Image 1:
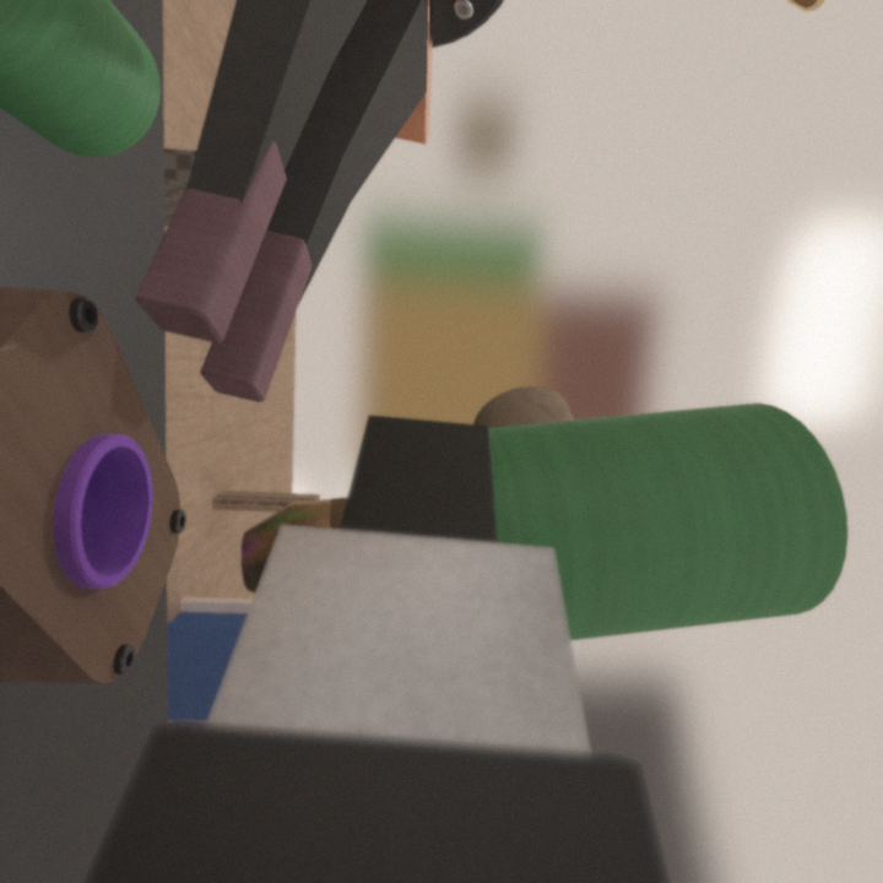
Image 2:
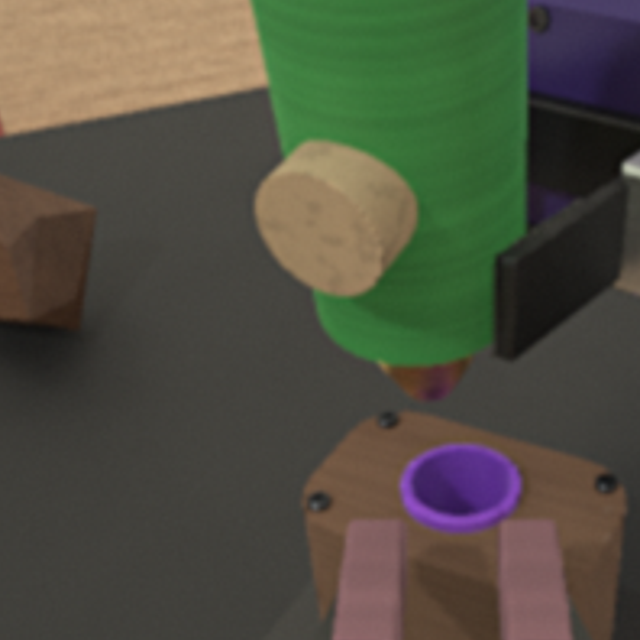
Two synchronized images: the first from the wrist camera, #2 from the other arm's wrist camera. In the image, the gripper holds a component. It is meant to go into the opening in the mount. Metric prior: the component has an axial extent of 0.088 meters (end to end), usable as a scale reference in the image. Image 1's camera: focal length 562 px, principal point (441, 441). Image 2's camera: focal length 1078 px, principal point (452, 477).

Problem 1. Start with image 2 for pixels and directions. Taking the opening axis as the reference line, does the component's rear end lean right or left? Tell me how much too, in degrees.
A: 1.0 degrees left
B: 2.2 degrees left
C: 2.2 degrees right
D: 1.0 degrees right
B
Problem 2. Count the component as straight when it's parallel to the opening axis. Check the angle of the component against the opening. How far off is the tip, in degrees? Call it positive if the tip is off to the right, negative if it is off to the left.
+2.2°
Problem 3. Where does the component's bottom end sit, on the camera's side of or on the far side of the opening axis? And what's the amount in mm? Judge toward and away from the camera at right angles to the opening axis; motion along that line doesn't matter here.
6.4 mm to the far side
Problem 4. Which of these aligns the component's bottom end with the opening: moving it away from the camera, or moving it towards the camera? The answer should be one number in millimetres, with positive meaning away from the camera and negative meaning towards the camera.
-6.4
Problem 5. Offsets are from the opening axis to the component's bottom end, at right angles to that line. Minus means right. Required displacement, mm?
-5.1 mm
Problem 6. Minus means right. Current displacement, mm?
5.1 mm
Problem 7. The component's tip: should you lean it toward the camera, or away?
toward
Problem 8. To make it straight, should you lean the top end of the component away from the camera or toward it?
away
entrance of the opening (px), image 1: (118, 510)
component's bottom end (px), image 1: (247, 560)
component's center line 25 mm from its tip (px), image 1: (406, 544)
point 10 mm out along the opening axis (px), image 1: (187, 512)
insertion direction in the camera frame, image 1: [-1.00, -0.04, -0.05]
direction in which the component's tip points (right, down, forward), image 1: [-0.99, 0.08, -0.13]
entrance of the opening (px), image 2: (461, 481)
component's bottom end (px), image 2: (430, 383)
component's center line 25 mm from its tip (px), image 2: (418, 275)
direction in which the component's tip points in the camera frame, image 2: [0.06, 0.65, 0.76]
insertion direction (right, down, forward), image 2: [0.02, 0.75, 0.66]
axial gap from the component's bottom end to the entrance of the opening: 18.5 mm
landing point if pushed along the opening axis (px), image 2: (433, 460)
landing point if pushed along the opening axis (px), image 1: (127, 556)
